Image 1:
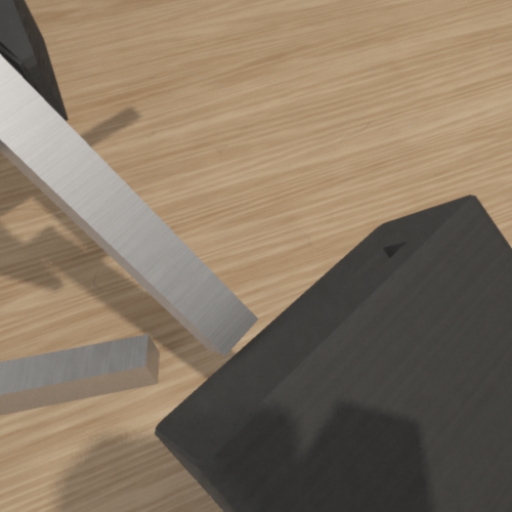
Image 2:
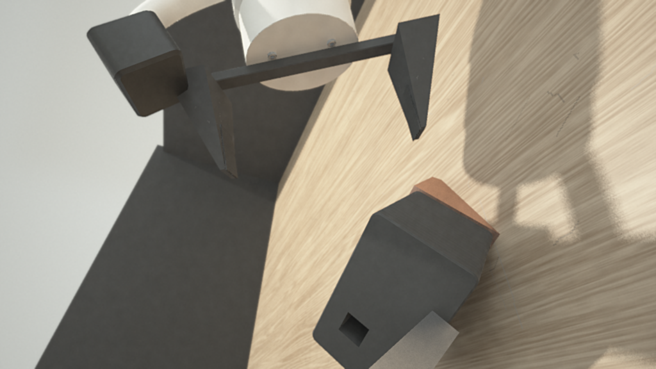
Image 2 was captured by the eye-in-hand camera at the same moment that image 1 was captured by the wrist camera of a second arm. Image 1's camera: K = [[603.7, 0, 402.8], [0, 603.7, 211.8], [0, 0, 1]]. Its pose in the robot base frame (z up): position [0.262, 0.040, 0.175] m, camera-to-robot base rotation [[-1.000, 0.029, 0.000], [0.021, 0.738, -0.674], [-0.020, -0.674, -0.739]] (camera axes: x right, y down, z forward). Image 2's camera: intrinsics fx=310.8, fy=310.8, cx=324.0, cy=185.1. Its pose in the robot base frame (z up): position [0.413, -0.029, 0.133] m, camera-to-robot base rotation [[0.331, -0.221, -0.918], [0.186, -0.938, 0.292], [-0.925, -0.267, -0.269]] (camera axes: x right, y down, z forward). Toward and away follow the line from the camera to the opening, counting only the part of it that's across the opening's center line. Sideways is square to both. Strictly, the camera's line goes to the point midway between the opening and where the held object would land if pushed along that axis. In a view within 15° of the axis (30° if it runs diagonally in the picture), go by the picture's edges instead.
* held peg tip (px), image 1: (233, 335)
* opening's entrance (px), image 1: (377, 260)
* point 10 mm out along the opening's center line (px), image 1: (352, 226)
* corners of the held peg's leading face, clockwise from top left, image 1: (240, 316), (258, 319), (225, 355), (209, 350)
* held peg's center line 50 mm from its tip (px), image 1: (79, 182)
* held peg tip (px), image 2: (437, 332)
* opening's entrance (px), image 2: (353, 329)
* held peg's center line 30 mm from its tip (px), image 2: (408, 366)
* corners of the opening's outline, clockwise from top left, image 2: (348, 311), (369, 329), (358, 347), (338, 329)
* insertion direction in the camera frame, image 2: [0.54, -0.14, 0.83]
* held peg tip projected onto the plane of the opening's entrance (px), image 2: (440, 326)
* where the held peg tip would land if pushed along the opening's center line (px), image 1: (244, 347)

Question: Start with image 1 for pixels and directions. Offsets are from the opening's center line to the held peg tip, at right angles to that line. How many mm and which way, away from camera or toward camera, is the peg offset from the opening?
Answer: 16.9 mm away from the camera.

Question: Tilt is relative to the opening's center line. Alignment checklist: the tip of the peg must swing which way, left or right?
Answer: left

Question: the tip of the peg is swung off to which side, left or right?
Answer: right

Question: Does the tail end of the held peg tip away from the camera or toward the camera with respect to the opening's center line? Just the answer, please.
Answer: toward

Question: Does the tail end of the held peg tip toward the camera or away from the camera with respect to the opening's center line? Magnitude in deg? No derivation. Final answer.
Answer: toward, 10°
